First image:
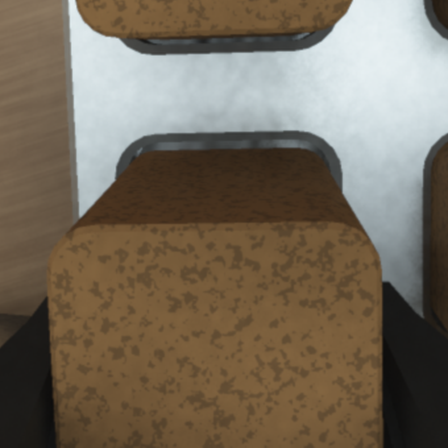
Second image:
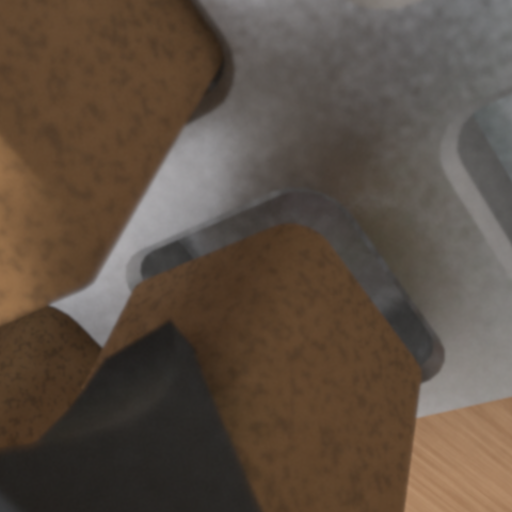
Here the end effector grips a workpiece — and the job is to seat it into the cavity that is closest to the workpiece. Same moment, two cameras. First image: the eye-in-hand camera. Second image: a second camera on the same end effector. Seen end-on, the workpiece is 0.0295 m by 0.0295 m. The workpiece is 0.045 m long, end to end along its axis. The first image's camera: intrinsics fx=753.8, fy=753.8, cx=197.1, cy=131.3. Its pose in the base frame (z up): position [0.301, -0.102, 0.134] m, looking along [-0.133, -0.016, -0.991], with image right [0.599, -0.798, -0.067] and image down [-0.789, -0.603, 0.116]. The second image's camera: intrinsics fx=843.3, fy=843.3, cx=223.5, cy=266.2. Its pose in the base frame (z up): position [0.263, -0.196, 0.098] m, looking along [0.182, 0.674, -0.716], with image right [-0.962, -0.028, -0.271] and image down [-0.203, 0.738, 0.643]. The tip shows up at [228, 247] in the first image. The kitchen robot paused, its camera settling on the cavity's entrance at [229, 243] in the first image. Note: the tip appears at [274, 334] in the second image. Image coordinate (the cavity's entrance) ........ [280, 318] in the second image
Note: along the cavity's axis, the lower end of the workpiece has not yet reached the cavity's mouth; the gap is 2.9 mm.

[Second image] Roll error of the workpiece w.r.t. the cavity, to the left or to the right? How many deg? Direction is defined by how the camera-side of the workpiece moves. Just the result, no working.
0.0°
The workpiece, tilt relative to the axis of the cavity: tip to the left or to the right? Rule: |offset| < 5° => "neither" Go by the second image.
neither
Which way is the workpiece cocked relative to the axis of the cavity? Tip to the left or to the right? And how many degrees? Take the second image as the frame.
Left, 0.4°
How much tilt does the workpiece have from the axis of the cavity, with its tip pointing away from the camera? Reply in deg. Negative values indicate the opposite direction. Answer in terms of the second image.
0.4
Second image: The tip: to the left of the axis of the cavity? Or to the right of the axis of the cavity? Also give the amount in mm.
Left, 0.1 mm
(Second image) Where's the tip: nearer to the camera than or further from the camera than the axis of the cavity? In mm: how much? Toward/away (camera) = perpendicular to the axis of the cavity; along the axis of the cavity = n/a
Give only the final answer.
Further, 0.3 mm
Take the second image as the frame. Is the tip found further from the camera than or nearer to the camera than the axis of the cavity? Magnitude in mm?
Further, 0.3 mm
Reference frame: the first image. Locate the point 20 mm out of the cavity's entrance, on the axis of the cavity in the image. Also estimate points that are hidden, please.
[225, 285]
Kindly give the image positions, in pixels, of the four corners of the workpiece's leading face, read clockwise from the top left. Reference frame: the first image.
[128, 153], [324, 149], [326, 339], [136, 339]
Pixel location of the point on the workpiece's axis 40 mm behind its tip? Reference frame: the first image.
[217, 363]
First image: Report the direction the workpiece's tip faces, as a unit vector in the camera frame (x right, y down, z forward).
[0.07, -0.13, 0.99]
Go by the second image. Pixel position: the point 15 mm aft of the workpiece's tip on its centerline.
[244, 426]
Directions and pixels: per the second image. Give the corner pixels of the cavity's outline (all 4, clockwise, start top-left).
[120, 270], [316, 186], [447, 368], [253, 418]
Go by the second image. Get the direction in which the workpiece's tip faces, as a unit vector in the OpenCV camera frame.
[0.26, -0.64, 0.72]
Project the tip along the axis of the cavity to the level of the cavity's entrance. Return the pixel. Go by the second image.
[279, 319]
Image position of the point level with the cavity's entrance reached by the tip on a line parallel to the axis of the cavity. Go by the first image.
[228, 242]
